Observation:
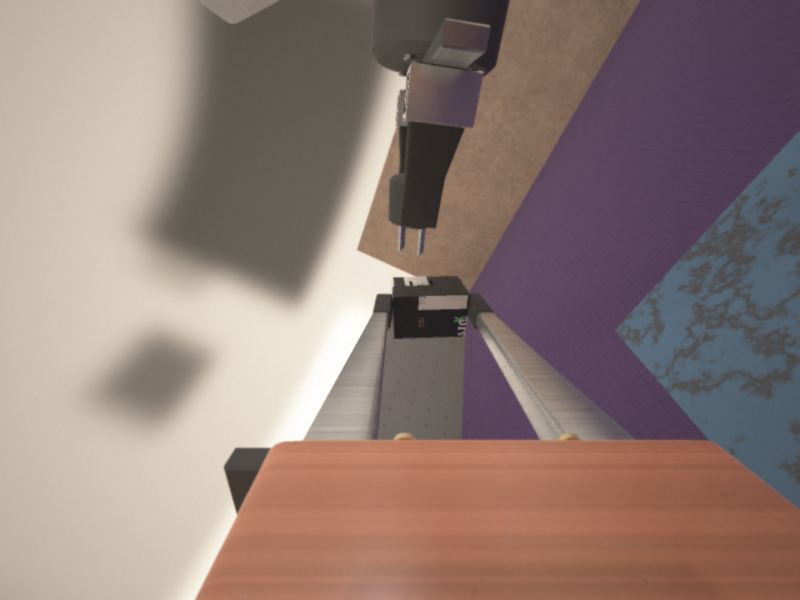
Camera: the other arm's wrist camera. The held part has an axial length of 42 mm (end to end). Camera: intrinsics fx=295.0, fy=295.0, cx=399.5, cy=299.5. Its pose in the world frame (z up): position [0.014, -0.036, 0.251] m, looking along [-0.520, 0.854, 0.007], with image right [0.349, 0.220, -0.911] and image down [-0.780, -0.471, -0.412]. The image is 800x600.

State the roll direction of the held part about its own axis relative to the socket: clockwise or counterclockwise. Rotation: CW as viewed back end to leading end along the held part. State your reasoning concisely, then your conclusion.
Across its leading end, its midline runs from [400, 249] to [421, 254]
Matched to the socket, that would run from [398, 251] to [422, 252]
So it's rolled about 32° clockwise
Final answer: Clockwise

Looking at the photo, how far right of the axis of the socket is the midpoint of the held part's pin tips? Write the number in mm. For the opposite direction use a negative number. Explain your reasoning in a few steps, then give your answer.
Leading end at [410, 252], socket at [421, 282]
Gap along the axis ≈ 19.1 mm
Pushed straight in, it lands at [409, 280]
Its miss has a component of 11.5 px left
Scale that way ≈ 1.59 px/mm
Offset = 11.5 / 1.59 = 7.2 mm
Final answer: -7.2

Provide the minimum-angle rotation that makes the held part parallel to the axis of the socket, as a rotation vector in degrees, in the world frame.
[-1, -3, 4]

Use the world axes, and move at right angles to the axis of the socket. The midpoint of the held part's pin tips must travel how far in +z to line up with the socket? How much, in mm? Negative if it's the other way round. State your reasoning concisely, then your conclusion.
Move right ≈ 7.2 mm, along [0.34, 0.16, -0.93]
Move away from the camera ≈ -2.3 mm, along [-0.05, 0.99, 0.15]
z: 7.2 × -0.93 + -2.3 × 0.15 = -7.0 mm
Final answer: -7.0

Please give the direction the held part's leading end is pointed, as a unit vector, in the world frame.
[-0.95, 0.07, -0.30]

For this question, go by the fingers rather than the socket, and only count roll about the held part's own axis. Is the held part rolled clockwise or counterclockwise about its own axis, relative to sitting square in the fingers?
Clockwise

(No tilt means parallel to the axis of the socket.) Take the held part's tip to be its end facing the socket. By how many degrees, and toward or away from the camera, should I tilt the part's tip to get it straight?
5 degrees, toward the camera.

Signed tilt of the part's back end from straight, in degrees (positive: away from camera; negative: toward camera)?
-5°

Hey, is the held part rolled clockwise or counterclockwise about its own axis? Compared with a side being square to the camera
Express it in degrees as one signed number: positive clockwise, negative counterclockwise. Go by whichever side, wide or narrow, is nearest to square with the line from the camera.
25

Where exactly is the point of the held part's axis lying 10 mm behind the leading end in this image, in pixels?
[411, 236]

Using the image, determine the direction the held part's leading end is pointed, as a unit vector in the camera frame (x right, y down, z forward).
[-0.05, 0.83, 0.56]

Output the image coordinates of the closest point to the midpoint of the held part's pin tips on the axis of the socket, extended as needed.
[422, 253]

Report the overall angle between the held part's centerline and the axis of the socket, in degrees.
5
